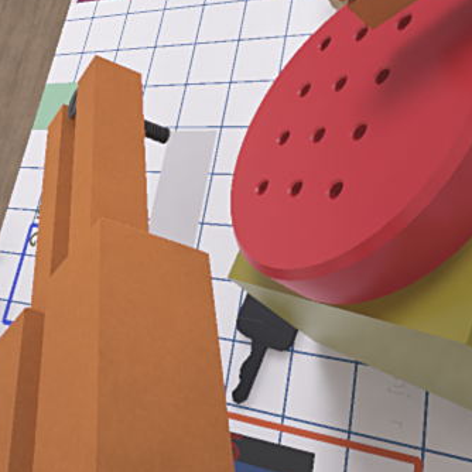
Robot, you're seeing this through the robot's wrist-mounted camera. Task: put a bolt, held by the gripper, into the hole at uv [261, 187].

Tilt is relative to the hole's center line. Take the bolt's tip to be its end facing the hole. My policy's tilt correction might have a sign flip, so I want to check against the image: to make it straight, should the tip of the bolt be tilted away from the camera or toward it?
The tip should be tilted toward the camera.
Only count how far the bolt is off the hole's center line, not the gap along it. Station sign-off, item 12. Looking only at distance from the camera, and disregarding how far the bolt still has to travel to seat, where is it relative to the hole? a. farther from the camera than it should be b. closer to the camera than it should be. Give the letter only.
b
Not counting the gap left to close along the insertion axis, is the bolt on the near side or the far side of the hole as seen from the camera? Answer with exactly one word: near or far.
near
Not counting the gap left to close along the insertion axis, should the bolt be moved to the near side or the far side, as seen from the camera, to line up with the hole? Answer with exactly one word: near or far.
far
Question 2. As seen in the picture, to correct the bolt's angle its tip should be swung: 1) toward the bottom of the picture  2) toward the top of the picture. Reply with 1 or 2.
1
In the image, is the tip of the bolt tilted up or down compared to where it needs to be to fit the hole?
up
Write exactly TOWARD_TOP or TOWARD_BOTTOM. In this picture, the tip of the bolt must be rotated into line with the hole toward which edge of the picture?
TOWARD_BOTTOM
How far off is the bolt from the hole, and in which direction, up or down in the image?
1 mm down
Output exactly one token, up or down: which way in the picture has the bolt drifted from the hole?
down
